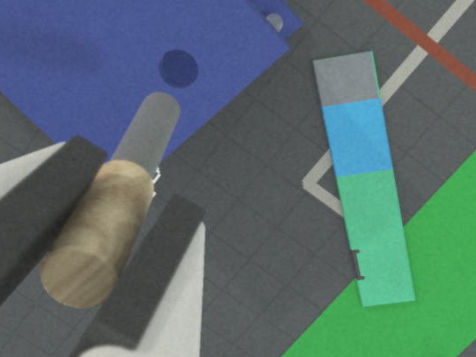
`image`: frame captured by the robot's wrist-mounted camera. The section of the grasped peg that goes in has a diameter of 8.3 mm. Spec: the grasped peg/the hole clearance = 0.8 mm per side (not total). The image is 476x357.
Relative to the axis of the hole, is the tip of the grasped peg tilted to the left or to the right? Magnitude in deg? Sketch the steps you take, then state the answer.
Tip at (160,109)
50 mm back along its center line: (102,230)
If it were straight, that would be at (66,214)
The difference has a component of 32.2 px to the right
At about 6.32 px/mm, that's 32.2 / 6.32 = 5.1 mm
Its rear end leans asin(5.1 / 50) = 6° that way, so its tip points to the left
So: Left, 6 degrees

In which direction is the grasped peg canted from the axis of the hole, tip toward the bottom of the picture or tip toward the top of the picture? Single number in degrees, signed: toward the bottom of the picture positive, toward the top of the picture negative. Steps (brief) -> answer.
Tip at (160,109)
50 mm back along its center line: (102,230)
If it were straight, that would be at (66,214)
The difference has a component of 17.2 px toward the bottom of the picture
At about 5.81 px/mm, that's 17.2 / 5.81 = 3.0 mm
Its rear end leans asin(3.0 / 50) = 3° that way, so its tip points toward the top of the picture
So: -3

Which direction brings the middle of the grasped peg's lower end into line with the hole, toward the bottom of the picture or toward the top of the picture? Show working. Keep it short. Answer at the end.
Tip at (160,109), hole at (178,69)
Gap along the axis ≈ 23.1 mm
Pushed straight in, it lands at (188,79)
Its miss has a component of 10.5 px toward the bottom of the picture
Scale that way ≈ 3.93 px/mm
Offset = 10.5 / 3.93 = 2.7 mm
So: Up

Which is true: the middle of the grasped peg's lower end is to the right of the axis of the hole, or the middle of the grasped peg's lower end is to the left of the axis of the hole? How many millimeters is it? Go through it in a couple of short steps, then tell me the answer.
Tip at (160,109), hole at (178,69)
Gap along the axis ≈ 23.1 mm
Pushed straight in, it lands at (188,79)
Its miss has a component of 8.8 px to the right
Scale that way ≈ 4.01 px/mm
Offset = 8.8 / 4.01 = 2.2 mm
So: Right, 2.2 mm
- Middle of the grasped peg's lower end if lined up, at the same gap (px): (149,98)
